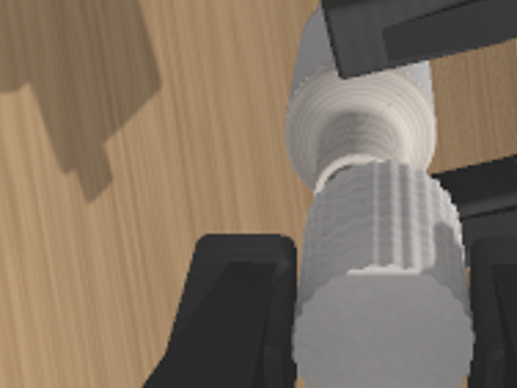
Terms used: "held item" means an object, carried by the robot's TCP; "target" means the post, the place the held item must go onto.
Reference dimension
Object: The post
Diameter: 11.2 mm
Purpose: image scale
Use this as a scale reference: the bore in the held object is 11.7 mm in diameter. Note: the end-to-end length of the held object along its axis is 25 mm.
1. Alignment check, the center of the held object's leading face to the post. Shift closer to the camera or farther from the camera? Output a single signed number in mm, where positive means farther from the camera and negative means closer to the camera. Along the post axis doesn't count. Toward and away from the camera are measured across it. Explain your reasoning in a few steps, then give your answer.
Leading end at (382, 232), post at (358, 197)
Gap along the axis ≈ 21.8 mm
Pushed straight on, it lands at (381, 159)
Its miss has a component of 38.7 px closer to the camera
Scale that way ≈ 7.53 px/mm
Offset = 38.7 / 7.53 = 5.1 mm
=> 5.1
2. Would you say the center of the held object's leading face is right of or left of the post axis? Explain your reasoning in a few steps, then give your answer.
Leading end at (382, 232), post at (358, 197)
Gap along the axis ≈ 21.8 mm
Pushed straight on, it lands at (381, 159)
Its miss has a component of 23.1 px right
Scale that way ≈ 8.1 px/mm
Offset = 23.1 / 8.1 = 2.9 mm
=> Right
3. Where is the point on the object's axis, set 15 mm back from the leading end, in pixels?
(382, 295)
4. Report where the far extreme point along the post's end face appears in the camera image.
(357, 238)
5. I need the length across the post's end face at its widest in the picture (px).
90
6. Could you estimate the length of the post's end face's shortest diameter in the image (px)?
83
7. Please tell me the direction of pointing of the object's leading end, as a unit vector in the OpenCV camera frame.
[0.02, -0.45, 0.89]
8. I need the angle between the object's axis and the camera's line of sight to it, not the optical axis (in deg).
24
